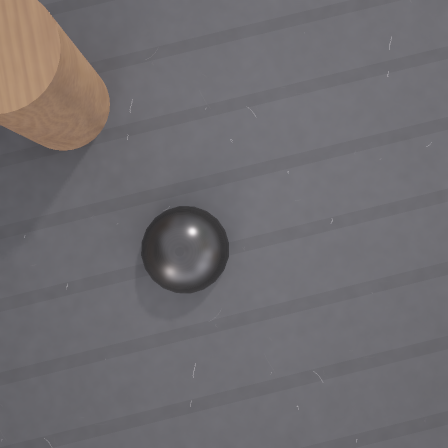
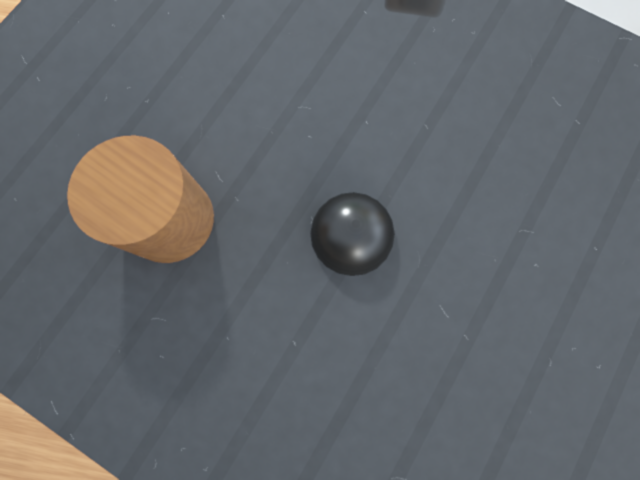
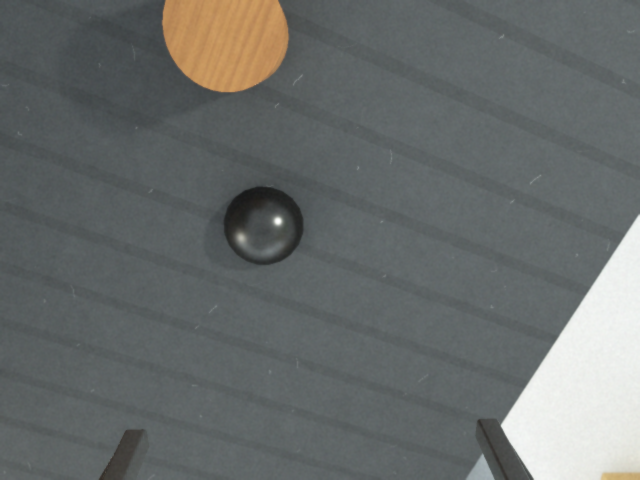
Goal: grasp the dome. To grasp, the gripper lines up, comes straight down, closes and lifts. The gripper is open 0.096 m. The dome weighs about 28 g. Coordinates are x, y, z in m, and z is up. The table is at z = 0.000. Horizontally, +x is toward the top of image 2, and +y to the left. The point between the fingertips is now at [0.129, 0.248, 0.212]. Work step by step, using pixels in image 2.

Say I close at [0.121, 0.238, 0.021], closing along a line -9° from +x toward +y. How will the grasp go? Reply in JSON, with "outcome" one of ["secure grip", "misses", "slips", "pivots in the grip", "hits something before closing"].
Open fingertips: [356, 262] and [376, 120]
Their height above the table: 0.021 m
Way in: clear.
The fingers overlap it by 0.007 m from their tips.
They meet a corner or a slope.
That's too steep for friction to hold.
Answer: {"outcome": "slips"}
